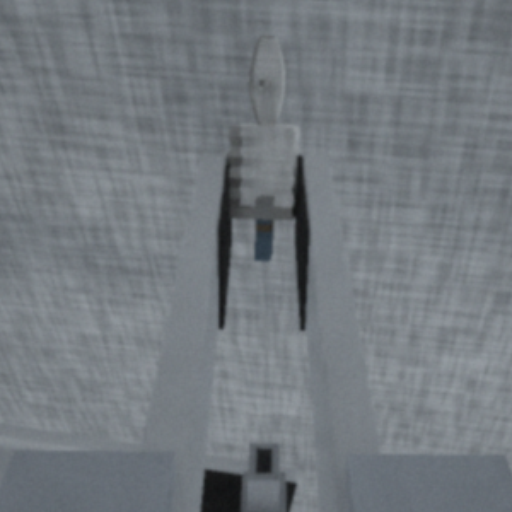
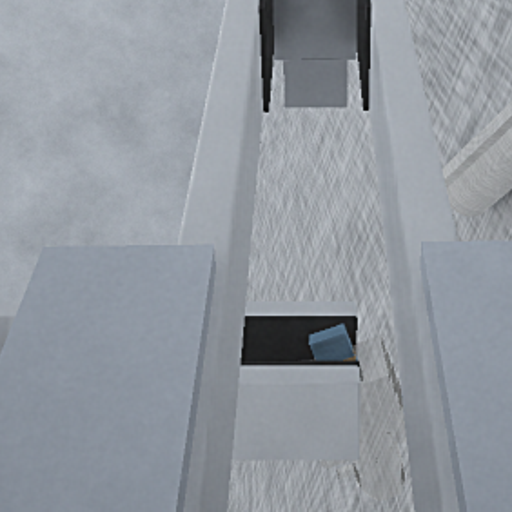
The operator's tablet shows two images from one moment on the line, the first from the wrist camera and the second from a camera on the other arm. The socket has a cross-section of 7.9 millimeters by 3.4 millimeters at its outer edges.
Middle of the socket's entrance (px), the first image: (264, 460)
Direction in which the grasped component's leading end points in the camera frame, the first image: [-0.02, 0.99, 0.15]
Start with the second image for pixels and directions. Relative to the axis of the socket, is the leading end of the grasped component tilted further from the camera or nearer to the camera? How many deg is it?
0.1 degrees nearer
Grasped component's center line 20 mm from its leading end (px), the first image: (265, 155)
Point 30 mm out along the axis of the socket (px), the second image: (317, 242)
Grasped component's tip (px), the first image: (263, 258)
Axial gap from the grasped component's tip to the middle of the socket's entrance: 50.5 mm
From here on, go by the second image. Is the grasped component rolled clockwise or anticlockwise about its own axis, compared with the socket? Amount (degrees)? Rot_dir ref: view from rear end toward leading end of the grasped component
4.0 degrees clockwise
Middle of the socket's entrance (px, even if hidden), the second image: (316, 101)
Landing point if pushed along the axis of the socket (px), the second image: (324, 102)
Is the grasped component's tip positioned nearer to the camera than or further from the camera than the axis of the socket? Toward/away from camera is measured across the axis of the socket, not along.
Nearer
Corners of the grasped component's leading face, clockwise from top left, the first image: (258, 254), (273, 254), (270, 262), (254, 261)
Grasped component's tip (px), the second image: (326, 334)
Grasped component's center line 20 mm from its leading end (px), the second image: (357, 411)
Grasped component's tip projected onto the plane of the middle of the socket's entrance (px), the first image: (261, 454)
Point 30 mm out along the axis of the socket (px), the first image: (266, 349)
